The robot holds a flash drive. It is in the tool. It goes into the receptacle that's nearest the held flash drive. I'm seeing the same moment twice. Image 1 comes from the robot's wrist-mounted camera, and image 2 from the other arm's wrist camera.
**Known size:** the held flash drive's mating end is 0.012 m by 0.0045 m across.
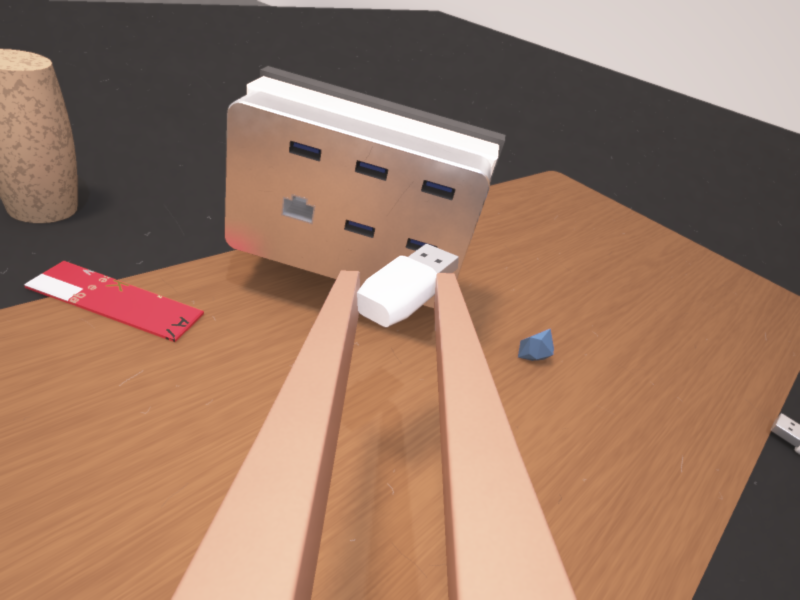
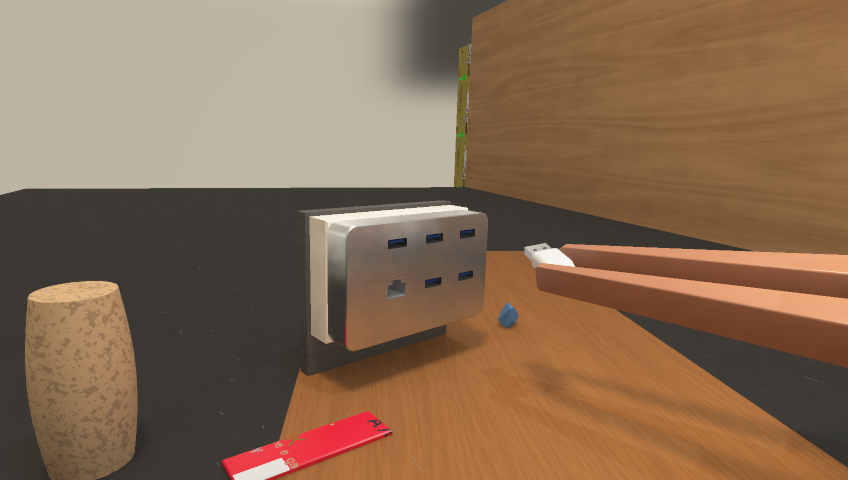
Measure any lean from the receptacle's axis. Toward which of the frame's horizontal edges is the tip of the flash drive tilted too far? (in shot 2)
Toward the top edge

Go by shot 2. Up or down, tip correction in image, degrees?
Down 17°

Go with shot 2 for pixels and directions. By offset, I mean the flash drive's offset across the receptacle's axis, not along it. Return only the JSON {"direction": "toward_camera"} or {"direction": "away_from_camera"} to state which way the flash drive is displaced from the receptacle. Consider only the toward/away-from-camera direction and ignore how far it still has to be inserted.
{"direction": "away_from_camera"}

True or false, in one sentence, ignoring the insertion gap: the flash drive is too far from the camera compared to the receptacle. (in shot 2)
True, it is too far from the camera.

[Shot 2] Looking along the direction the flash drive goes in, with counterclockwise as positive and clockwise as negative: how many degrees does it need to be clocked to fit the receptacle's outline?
-12°

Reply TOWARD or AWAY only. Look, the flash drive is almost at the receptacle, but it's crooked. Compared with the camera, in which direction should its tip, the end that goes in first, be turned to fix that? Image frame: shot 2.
TOWARD

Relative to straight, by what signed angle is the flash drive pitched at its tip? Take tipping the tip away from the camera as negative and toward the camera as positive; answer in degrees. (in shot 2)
-24°

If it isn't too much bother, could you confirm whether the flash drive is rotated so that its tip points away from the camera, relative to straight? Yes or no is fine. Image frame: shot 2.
Yes
